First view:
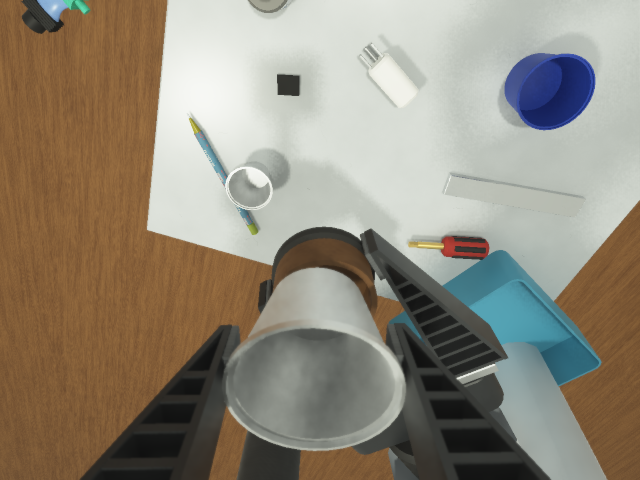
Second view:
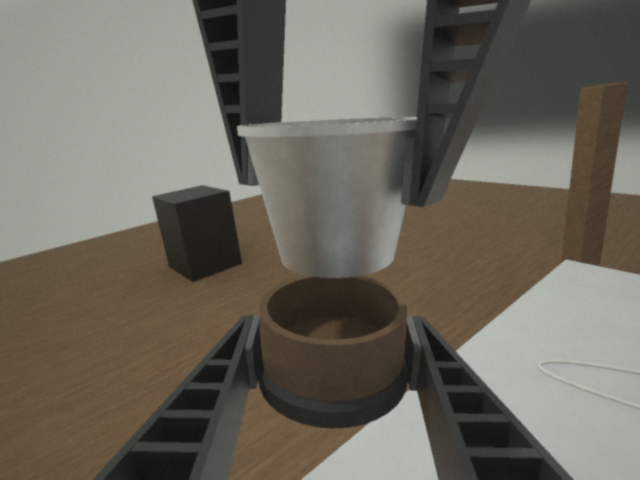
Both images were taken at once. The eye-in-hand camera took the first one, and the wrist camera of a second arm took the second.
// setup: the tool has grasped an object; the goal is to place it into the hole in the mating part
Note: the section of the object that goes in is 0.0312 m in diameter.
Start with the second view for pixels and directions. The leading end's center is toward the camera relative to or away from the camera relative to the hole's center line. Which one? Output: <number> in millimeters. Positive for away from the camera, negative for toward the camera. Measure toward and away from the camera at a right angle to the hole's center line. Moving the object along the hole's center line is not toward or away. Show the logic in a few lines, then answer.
The second view: leading end at (337, 255), hole at (332, 302)
The first view: leading end at (317, 306), hole at (324, 304)
Let g be the gap along the axis, d the offset away from the second view's camera, and s the offset to the right in the second view
s ≈ 1.3 mm
In the second view it looks 13.1 mm out along the axis: 0.88 g + 0.47 d = 13.1
In the first view it looks 0.4 mm out along the axis: 0.63 g - 0.7 d - 0.35 s = 0.4
Solving: g = 10.5 mm, d = 8.2 mm
So: 8.2

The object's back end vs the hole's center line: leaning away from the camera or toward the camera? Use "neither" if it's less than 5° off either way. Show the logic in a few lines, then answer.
If it were straight, the object would be seen about 69° from end-on
It's seen about 70° from end-on
Its back end leans 70 - 69 = 1° away from the camera, so its leading end points toward the camera
So: neither

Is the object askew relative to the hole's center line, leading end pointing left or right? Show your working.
Leading end at (337, 255)
30 mm back along its center line: (333, 145)
If it were straight, that would be at (337, 145)
The difference has a component of 4.1 px left
At about 3.91 px/mm, that's 4.1 / 3.91 = 1.0 mm
Its back end leans asin(1.0 / 30) = 2° that way, so its leading end points right
So: right

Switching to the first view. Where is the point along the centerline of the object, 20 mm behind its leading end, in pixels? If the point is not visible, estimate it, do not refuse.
(315, 349)

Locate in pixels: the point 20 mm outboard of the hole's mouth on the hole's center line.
(326, 343)

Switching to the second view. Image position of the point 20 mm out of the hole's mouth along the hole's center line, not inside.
(332, 232)

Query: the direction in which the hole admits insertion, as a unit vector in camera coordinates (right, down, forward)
[0.01, 0.94, 0.33]

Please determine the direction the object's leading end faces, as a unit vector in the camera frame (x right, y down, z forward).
[0.05, 0.95, 0.31]

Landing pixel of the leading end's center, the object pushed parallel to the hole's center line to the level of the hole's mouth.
(337, 289)

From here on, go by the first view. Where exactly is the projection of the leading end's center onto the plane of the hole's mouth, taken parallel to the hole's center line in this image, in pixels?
(316, 287)
